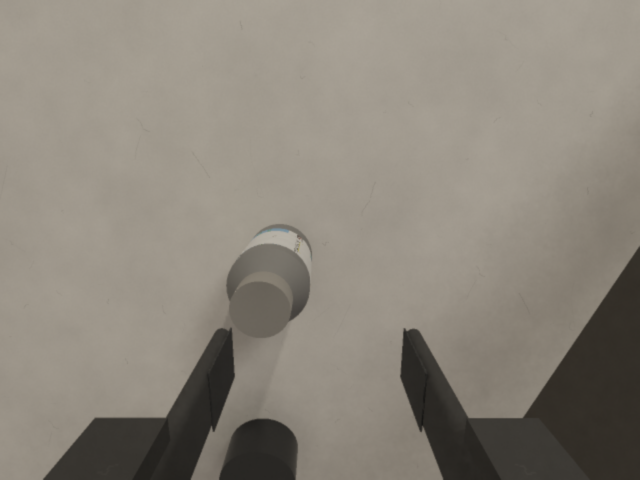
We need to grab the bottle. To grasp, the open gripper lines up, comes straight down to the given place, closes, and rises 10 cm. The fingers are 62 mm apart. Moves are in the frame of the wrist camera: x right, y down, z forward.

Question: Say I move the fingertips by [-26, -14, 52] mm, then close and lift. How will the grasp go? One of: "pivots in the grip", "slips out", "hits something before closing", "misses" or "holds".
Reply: holds
